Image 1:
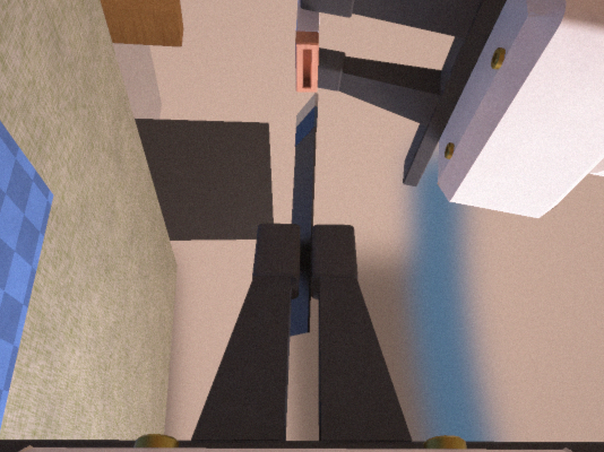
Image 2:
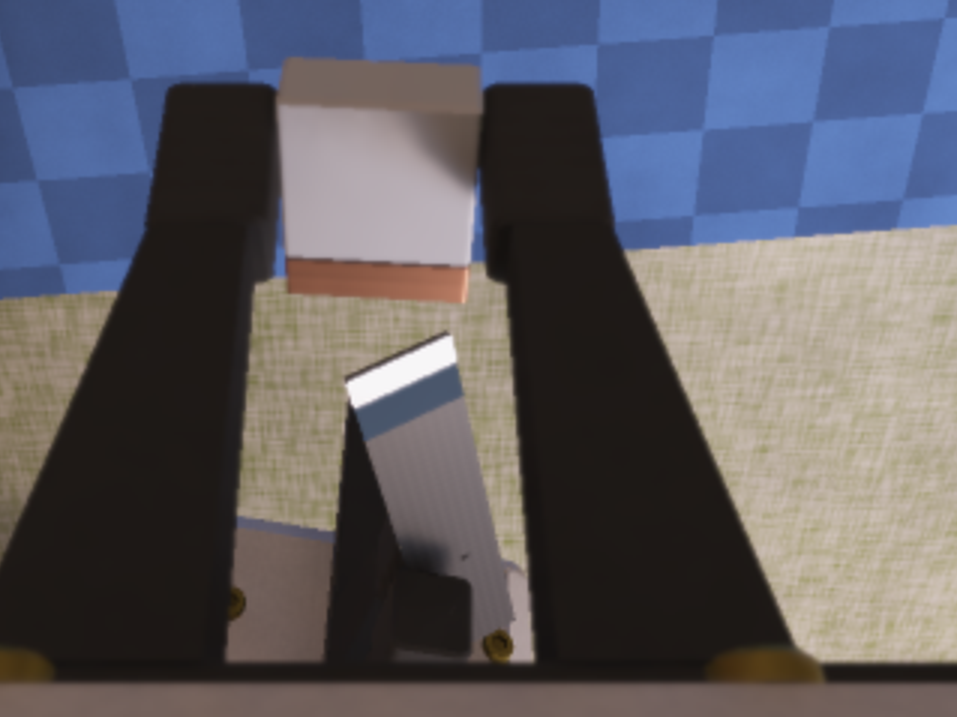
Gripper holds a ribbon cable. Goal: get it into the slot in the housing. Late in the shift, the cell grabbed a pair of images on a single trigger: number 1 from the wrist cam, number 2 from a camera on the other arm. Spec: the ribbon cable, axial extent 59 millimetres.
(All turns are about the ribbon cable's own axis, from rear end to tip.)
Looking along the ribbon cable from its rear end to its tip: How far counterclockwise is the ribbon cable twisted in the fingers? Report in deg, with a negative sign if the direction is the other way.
-25
